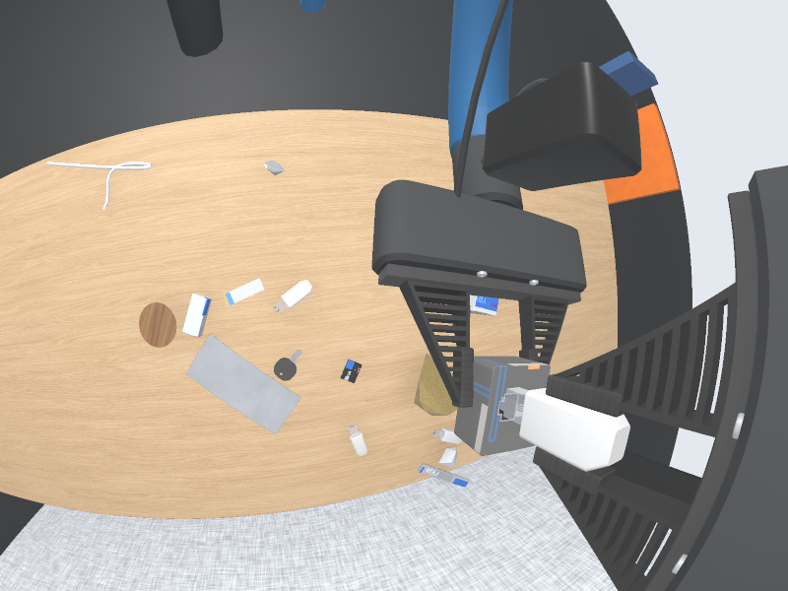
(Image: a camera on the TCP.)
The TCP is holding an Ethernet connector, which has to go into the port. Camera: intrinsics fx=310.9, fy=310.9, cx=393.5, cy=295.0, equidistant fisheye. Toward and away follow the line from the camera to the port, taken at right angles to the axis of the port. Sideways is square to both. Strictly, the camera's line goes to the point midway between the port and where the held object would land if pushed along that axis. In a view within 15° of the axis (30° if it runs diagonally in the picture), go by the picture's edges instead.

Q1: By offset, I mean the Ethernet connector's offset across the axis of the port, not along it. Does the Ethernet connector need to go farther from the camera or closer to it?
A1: Farther from the camera, by 12.9 mm.

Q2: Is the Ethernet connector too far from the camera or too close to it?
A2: Too close to the camera, by 12.9 mm.

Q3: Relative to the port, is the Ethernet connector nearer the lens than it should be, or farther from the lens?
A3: Nearer

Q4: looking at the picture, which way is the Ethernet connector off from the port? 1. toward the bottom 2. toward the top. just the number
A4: 2
